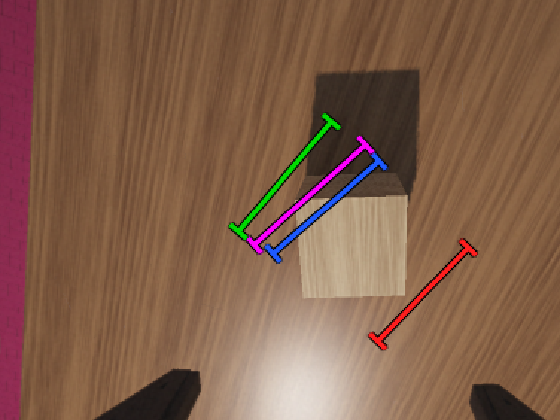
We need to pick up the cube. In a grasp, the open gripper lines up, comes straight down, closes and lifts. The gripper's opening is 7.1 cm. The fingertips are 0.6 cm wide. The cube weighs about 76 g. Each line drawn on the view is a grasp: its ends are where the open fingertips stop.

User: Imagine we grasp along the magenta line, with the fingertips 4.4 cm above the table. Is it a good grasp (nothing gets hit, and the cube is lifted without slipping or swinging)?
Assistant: No
